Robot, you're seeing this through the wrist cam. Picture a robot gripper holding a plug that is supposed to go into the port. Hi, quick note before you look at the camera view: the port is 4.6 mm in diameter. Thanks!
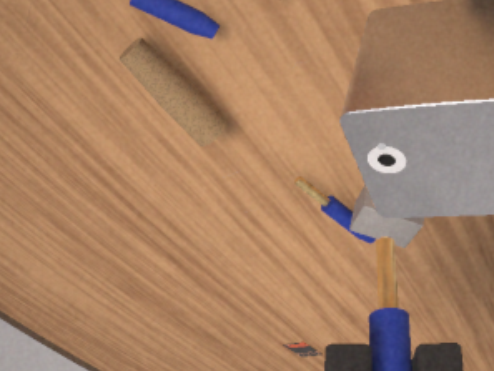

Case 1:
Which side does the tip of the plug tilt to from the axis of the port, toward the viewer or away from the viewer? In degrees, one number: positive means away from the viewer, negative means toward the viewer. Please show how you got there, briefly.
Tip at (385, 240)
20 mm back along its center line: (389, 325)
If it were straight, that would be at (371, 324)
The difference has a component of 0.4 px toward the viewer
At about 2.15 px/mm, that's 0.4 / 2.15 = 0.2 mm
Its back end leans asin(0.2 / 20) = 1° that way, so its tip points away from the viewer
So: +1
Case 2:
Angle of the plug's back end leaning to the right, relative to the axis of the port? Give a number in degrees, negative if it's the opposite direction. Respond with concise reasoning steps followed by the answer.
Tip at (385, 240)
20 mm back along its center line: (389, 325)
If it were straight, that would be at (371, 324)
The difference has a component of 17.8 px to the right
At about 5.14 px/mm, that's 17.8 / 5.14 = 3.5 mm
Its back end leans asin(3.5 / 20) = 10° that way, so its tip points to the left
So: +10
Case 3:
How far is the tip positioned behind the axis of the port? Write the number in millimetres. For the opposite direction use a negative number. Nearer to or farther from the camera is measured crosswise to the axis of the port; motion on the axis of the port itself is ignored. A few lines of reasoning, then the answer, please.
Tip at (385, 240), port at (386, 160)
Gap along the axis ≈ 26.4 mm
Pushed straight in, it lands at (398, 151)
Its miss has a component of 10.5 px toward the viewer
Scale that way ≈ 2.76 px/mm
Offset = 10.5 / 2.76 = 3.8 mm
So: -3.8
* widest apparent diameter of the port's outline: 18 px
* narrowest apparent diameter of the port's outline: 12 px
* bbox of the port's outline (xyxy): [377, 153, 395, 166]
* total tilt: 10 deg
